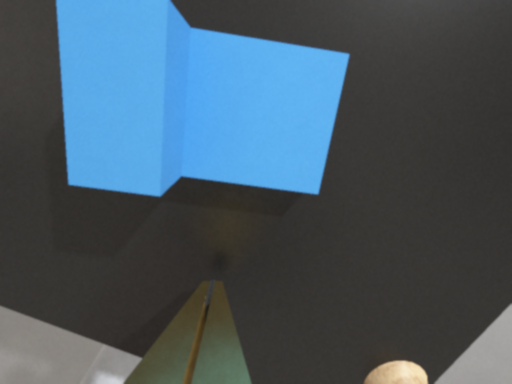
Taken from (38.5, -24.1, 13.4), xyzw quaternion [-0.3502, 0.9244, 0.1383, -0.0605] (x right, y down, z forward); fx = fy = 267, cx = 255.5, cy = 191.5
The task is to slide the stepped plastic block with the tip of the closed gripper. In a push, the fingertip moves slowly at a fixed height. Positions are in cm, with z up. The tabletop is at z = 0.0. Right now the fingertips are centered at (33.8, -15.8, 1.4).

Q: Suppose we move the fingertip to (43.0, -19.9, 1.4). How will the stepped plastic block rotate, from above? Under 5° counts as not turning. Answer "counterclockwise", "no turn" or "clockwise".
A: clockwise
